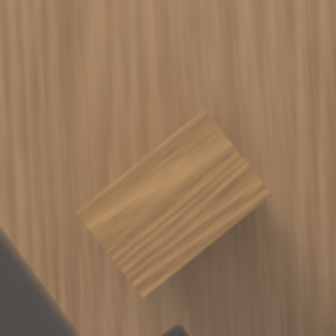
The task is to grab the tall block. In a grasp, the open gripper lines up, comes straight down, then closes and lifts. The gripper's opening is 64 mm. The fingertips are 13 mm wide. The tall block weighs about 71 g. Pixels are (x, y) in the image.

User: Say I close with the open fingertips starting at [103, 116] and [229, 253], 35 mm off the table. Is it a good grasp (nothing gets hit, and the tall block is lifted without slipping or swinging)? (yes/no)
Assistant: yes
